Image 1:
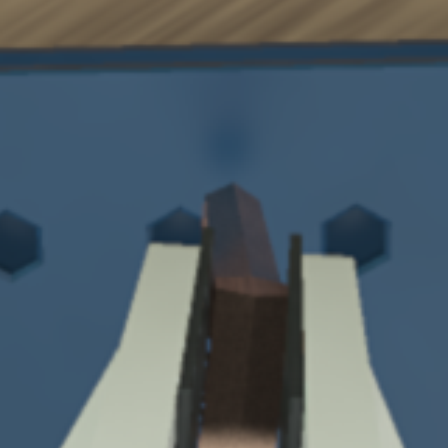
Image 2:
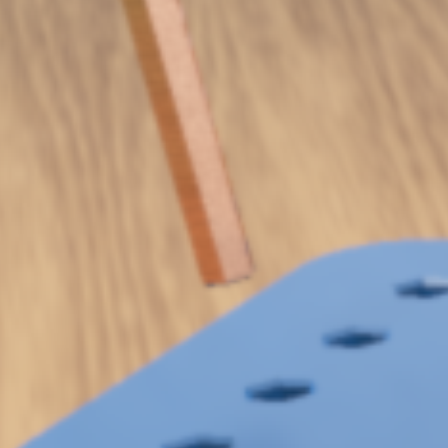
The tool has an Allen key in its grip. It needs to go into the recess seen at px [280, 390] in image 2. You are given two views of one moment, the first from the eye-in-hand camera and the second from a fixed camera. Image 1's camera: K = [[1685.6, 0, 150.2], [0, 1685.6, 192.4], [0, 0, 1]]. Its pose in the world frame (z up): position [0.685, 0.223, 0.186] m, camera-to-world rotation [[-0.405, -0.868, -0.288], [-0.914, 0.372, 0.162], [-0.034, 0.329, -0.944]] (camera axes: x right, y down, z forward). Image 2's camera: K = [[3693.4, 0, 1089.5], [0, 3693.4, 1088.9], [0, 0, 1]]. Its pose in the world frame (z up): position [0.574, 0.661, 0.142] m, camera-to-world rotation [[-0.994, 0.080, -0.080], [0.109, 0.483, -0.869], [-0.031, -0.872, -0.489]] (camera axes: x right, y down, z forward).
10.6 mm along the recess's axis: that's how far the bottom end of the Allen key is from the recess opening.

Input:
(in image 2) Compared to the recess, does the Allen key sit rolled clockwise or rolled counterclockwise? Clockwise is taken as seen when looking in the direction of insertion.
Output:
Clockwise

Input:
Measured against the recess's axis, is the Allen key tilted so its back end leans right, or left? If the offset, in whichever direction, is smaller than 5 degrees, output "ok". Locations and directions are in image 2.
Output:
Left

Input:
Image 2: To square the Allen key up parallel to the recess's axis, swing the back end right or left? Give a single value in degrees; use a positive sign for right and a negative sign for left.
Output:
7.4

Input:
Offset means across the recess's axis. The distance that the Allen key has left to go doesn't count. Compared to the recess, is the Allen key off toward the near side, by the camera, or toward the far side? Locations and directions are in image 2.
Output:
Toward the far side, 8.4 mm.

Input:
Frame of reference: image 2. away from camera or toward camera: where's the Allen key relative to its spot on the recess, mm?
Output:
away from camera, 8.4 mm

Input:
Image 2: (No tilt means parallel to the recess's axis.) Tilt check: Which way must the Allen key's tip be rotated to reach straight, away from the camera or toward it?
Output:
The tip must be rotated 5.7° away from the camera.

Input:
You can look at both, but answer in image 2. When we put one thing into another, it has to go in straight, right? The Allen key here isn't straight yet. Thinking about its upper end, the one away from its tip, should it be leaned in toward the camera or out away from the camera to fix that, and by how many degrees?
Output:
In toward the camera, 5.7 degrees.
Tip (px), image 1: [230, 212]
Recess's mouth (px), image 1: [181, 243]
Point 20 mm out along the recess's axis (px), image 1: [178, 315]
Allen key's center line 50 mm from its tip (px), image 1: [250, 336]
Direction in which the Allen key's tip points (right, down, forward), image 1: [0.02, -0.17, 0.98]
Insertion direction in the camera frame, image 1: [0.03, -0.33, 0.94]
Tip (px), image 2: [230, 279]
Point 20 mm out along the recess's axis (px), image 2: [255, 214]
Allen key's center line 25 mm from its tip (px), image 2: [166, 56]
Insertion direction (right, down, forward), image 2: [0.03, 0.87, 0.49]
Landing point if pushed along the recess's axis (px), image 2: [243, 371]
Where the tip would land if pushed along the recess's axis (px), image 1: [229, 179]
